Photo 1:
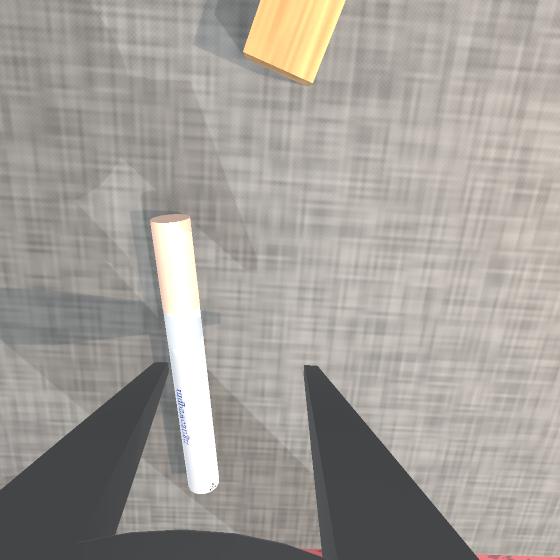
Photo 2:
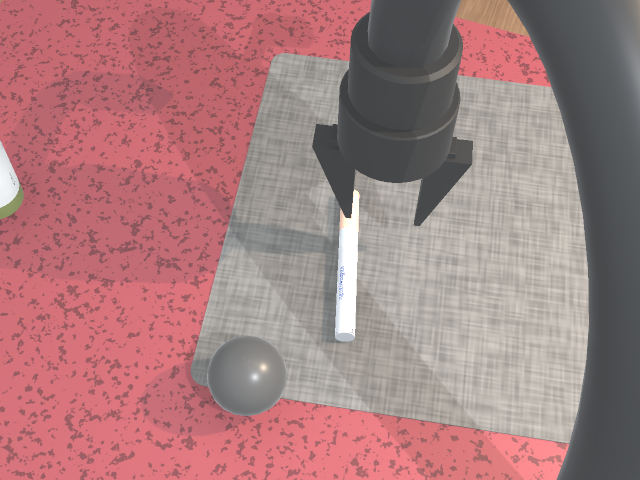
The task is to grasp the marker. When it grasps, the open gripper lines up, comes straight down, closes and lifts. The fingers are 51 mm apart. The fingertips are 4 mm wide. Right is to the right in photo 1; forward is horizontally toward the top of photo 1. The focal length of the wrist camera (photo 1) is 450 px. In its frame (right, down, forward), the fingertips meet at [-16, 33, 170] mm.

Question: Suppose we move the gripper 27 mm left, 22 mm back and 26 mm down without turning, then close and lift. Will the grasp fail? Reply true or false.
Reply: true

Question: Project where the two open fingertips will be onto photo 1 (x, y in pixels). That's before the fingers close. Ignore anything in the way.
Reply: [125, 378] and [239, 380]

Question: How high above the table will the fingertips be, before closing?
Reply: 18 mm

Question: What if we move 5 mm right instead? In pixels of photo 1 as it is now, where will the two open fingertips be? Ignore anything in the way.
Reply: [181, 366] and [316, 369]

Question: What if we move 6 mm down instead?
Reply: [172, 357] and [302, 360]
